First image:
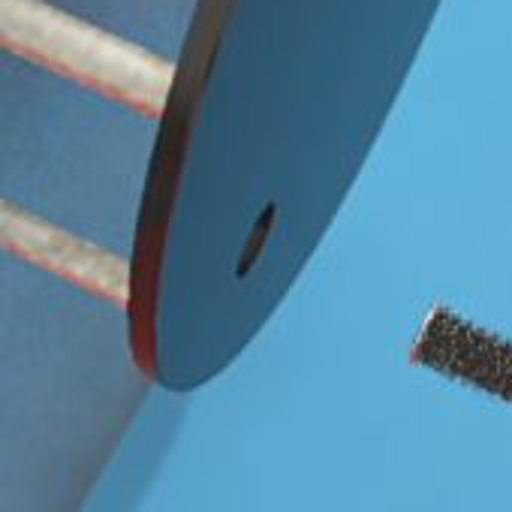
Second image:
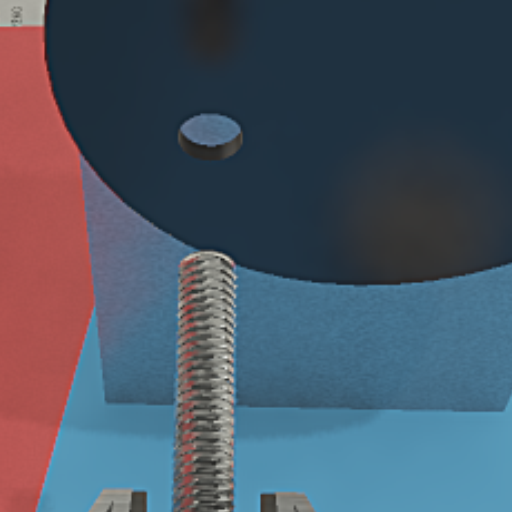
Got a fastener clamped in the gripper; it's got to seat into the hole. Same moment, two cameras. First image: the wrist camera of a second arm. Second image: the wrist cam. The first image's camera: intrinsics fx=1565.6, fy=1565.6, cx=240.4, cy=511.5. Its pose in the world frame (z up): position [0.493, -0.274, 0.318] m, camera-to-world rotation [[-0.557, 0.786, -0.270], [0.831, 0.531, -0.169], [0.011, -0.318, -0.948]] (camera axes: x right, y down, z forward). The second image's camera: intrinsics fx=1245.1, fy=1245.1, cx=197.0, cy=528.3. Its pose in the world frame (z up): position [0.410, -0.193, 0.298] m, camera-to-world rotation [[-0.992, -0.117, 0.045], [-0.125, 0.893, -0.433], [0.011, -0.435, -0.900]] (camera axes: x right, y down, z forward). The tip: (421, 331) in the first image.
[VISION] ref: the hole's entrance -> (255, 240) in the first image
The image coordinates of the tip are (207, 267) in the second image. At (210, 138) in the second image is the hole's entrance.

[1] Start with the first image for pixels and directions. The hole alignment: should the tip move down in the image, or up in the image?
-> up
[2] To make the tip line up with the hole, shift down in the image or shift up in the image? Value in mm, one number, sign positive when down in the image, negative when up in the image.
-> -1.1
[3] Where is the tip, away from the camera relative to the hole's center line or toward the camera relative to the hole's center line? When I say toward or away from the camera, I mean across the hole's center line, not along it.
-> away
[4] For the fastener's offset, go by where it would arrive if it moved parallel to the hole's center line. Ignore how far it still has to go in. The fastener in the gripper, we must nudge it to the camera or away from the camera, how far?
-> To the camera, 2.3 mm.
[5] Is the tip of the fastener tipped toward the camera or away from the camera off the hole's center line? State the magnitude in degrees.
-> 0 deg
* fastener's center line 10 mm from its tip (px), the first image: (504, 370)
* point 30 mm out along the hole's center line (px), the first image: (505, 359)
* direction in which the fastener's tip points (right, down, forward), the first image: [-0.89, -0.44, 0.14]
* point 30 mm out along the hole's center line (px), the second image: (207, 314)
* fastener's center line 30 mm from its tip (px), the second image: (204, 461)
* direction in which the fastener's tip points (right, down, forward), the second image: [0.02, -0.90, 0.44]
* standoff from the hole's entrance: 20.4 mm
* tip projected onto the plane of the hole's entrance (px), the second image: (209, 150)
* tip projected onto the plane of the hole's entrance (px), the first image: (255, 252)
